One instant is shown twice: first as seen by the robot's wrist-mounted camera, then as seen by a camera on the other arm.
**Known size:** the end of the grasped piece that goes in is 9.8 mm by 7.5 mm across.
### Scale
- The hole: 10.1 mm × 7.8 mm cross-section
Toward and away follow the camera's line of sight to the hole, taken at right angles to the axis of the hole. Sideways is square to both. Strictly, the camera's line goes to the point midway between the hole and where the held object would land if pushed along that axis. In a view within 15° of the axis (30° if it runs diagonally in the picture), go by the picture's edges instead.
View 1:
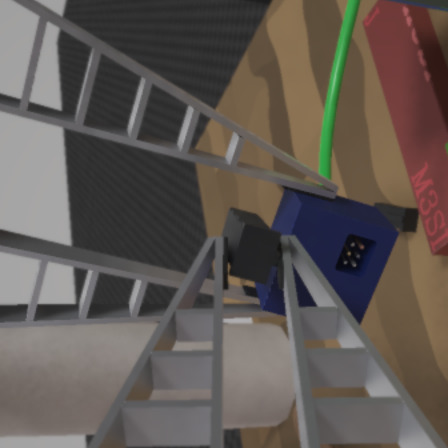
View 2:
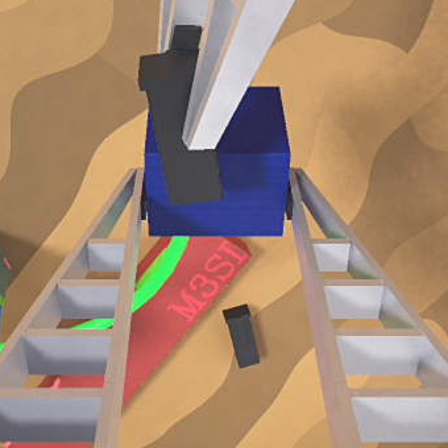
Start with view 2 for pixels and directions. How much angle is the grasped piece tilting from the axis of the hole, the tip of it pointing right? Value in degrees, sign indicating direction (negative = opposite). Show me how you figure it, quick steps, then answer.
Tip at (195, 190)
20 mm back along its center line: (179, 99)
If it were straight, that would be at (195, 98)
The difference has a component of 16.2 px left
At about 5.97 px/mm, that's 16.2 / 5.97 = 2.7 mm
Its tail end leans asin(2.7 / 20) = 8° that way, so its tip points right
Final answer: 8
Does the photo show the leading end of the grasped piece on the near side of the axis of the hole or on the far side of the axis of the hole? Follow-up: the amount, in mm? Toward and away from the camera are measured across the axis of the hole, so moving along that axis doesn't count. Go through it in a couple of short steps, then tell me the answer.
View 2: tip at (195, 190), hole at (188, 105)
View 1: tip at (238, 229), hole at (355, 255)
Let g be the gap along the axis, d the offset away from view 2's camera, and s the offset to the right in view 2
s ≈ 1.4 mm
In view 2 it looks -15.7 mm out along the axis: 0.84 g + 0.54 d = -15.7
In view 1 it looks -19.7 mm across the axis (right is positive): 0.62 d - 0.79 s = -19.7
Solving: g = 0.6 mm, d = -30.0 mm
Final answer: Near side, 30.0 mm
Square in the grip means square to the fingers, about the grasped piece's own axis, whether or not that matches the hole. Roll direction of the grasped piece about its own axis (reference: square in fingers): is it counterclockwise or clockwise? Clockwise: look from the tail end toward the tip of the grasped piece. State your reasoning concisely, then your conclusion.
Across its tip, its midline runs from (169, 194) to (222, 187)
Square in the fingers, that would run from (170, 198) to (220, 183)
So it's rolled about 17° clockwise
Final answer: Clockwise
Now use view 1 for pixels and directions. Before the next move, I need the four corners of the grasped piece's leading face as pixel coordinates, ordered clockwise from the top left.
(229, 206), (259, 214), (248, 252), (218, 245)
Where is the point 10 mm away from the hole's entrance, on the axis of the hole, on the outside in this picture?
(365, 270)
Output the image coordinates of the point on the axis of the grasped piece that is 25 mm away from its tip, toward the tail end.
(254, 252)
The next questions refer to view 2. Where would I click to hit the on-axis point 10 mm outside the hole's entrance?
(187, 65)
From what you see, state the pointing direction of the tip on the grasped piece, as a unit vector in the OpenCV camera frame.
[0.14, 0.77, 0.62]
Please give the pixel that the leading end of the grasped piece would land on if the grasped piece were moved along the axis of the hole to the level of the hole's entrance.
(195, 194)
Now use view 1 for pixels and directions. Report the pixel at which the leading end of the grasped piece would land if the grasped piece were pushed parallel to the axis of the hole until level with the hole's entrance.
(238, 228)
